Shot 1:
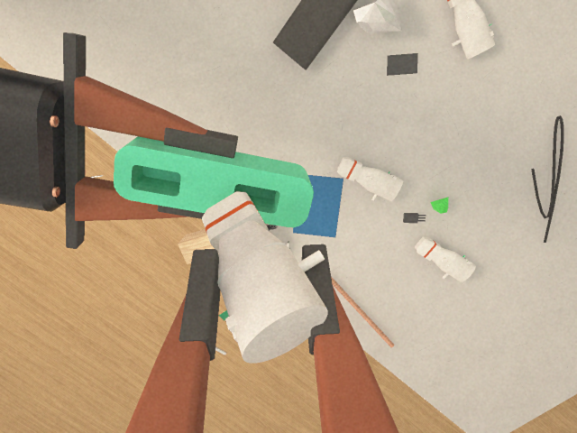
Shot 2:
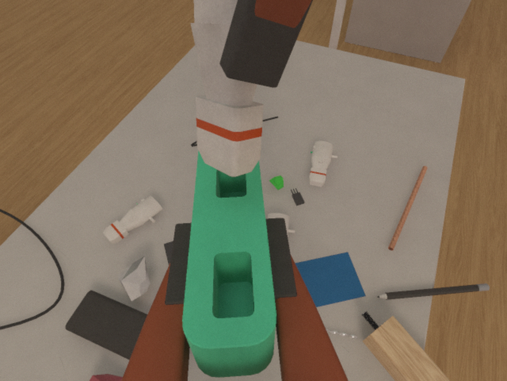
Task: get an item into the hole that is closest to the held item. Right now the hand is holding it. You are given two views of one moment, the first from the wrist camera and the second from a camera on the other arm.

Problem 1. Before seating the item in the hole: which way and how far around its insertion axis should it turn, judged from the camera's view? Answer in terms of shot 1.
clockwise 38.5°
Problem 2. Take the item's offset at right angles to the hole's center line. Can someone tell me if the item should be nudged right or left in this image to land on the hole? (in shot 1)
It should be nudged right.
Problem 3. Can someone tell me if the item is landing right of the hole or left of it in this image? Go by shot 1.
It's landing left of it.
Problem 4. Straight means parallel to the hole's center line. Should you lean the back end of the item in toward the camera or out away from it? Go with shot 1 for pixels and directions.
toward
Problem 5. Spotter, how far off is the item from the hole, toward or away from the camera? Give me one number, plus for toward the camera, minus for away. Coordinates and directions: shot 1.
+1 mm
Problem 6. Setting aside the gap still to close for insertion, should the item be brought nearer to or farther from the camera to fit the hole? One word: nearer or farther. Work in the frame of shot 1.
farther
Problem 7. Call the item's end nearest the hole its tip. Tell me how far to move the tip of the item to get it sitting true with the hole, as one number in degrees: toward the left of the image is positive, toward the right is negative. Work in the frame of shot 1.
-18.3°
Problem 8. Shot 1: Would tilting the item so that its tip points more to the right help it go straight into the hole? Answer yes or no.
yes
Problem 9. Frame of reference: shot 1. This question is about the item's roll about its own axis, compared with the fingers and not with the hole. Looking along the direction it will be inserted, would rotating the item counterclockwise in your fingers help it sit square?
No
